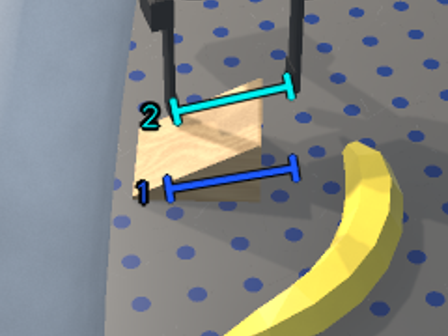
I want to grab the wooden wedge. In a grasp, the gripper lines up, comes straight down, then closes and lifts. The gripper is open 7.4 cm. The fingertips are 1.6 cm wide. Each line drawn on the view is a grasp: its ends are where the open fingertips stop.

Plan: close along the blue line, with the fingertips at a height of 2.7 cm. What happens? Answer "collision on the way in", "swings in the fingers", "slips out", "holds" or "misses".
slips out
